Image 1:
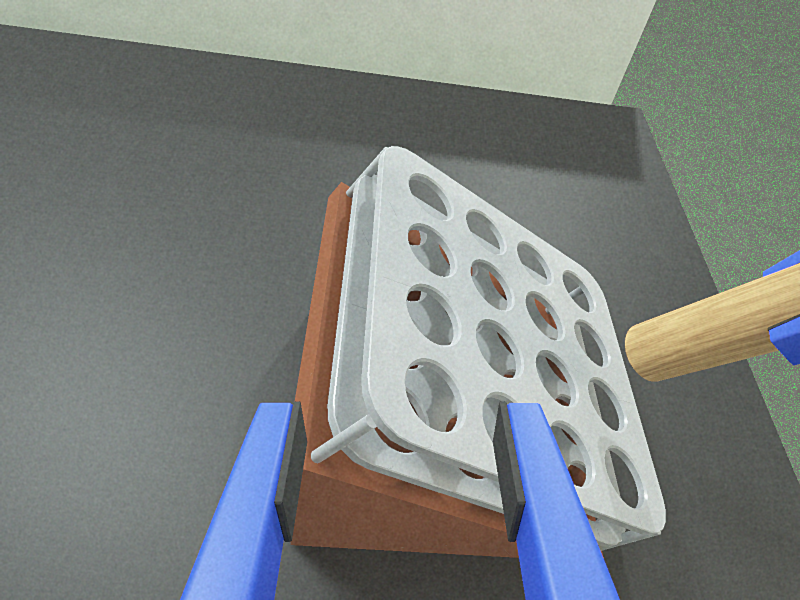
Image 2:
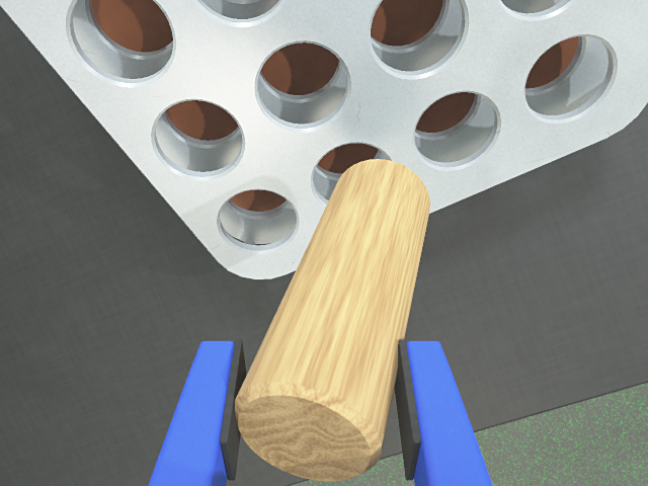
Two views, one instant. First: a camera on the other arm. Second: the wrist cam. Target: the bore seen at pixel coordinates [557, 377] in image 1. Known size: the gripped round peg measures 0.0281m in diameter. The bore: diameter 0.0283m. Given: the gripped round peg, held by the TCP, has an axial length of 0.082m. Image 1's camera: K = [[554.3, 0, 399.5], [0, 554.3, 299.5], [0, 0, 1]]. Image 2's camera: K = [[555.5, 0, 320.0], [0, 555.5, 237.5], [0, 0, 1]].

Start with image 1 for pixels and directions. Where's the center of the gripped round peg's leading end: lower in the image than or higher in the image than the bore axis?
lower
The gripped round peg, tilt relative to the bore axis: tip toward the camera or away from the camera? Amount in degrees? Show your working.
If it were straight, the gripped round peg would be seen about 69° from end-on
It's seen about 51° from end-on
Its back end leans 69 - 51 = 18° toward the camera, so its tip points away from the camera
Answer: away, 18°
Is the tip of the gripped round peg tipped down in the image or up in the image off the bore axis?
up
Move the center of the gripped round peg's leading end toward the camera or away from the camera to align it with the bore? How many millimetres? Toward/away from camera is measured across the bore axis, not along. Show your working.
Image 1: tip at (644, 353), bore at (557, 377)
Image 2: tip at (382, 199), bore at (303, 89)
Let g be the gap along the axis, d the offset away from image 1's camera, and s the offset downward in image 1
s ≈ 8.6 mm
In image 1 it looks 41.1 mm out along the axis: 0.87 g + 0.49 d - 0.01 s = 41.1
In image 2 it looks 18.5 mm across the axis (right is positive): 0.83 d - 0.56 s = 18.5
Solving: g = 31.5 mm, d = 28.1 mm
Answer: toward, 28.1 mm
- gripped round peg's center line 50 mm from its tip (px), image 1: (743, 322)
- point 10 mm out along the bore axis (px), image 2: (305, 103)
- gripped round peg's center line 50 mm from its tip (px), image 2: (343, 317)
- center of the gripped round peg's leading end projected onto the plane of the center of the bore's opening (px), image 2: (366, 145)
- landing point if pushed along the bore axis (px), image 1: (591, 380)
